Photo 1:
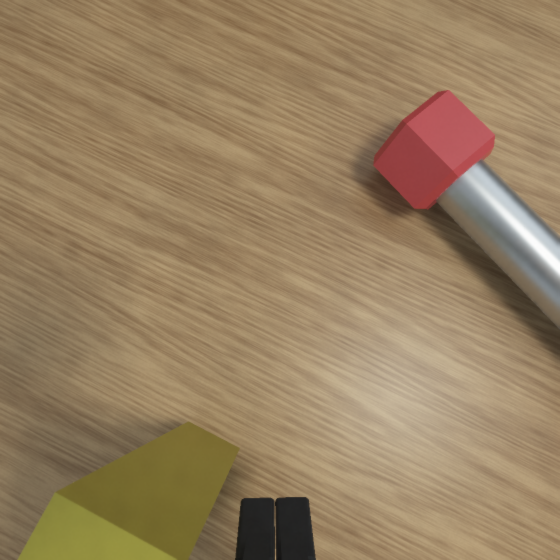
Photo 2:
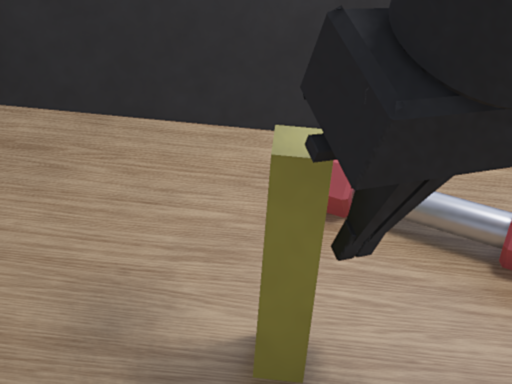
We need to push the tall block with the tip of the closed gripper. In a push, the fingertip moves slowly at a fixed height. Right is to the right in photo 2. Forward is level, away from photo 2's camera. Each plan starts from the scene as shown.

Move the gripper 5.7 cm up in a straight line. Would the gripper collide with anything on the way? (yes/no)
no

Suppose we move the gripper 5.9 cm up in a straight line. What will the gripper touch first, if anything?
Nothing

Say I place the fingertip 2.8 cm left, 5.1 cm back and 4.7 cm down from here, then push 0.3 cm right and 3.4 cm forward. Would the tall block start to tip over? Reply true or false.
false

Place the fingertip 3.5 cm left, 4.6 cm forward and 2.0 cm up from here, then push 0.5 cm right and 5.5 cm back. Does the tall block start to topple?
Yes.

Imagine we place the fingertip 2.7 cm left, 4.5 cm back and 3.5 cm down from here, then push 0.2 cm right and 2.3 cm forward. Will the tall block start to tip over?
No

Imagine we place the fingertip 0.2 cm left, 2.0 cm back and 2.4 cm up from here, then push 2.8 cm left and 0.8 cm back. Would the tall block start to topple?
Yes
